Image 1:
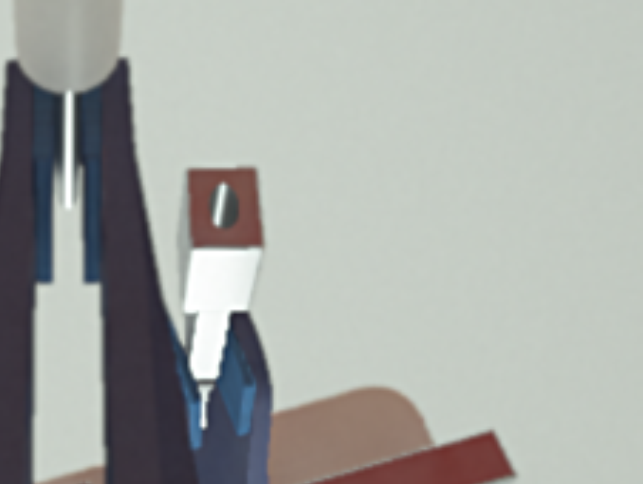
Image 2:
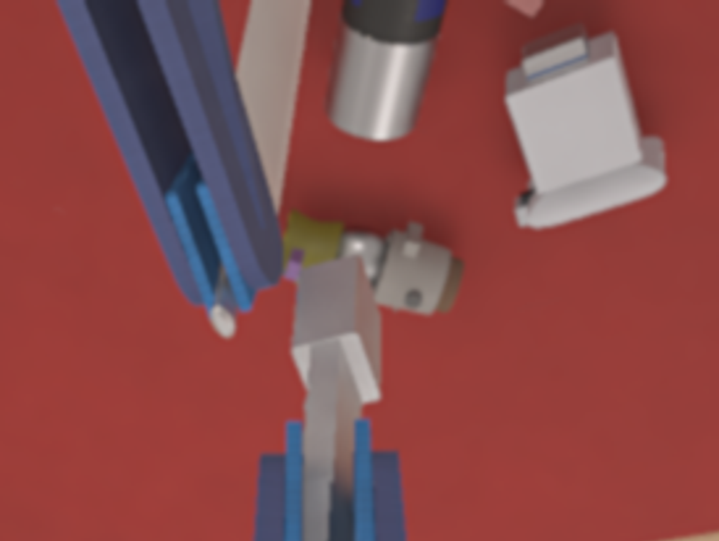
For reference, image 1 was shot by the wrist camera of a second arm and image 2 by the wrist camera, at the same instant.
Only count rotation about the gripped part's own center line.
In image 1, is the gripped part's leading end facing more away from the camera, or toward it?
Toward

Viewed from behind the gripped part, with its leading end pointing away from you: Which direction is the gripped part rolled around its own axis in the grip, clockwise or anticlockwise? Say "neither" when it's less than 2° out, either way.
Anticlockwise

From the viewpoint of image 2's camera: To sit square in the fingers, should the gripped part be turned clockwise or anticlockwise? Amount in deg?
Clockwise, 16°

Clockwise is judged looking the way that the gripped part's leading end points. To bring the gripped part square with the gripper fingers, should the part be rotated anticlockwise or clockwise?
Clockwise

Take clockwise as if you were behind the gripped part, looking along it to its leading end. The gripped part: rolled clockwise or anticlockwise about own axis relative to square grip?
Anticlockwise
